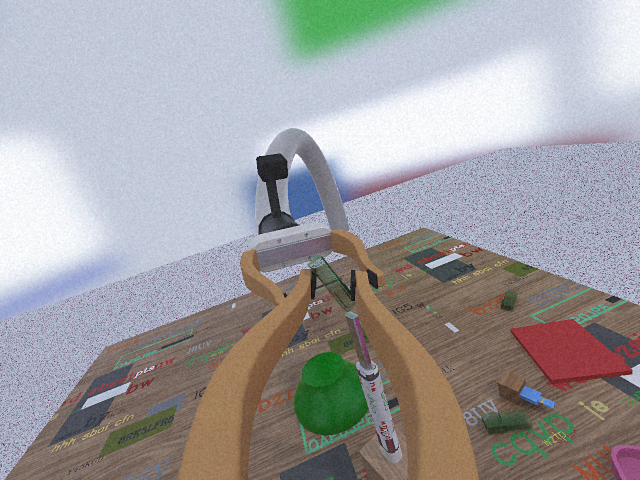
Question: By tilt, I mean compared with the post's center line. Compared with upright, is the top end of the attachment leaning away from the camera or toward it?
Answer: away
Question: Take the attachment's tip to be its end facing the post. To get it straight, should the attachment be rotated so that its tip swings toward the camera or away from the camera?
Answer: Away from the camera
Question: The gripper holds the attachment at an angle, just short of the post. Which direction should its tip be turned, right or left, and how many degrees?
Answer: Left, 20 degrees
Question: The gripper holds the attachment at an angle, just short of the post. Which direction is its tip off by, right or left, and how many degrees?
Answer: Right, 20 degrees
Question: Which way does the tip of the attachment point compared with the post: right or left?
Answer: Right
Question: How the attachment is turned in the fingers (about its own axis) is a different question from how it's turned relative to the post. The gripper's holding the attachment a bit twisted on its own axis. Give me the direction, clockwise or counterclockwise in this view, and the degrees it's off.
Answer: Counterclockwise, 24°
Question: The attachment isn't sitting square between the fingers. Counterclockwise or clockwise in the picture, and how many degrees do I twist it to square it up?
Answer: Clockwise, 24°
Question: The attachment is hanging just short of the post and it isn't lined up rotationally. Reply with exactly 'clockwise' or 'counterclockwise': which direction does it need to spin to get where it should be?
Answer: counterclockwise
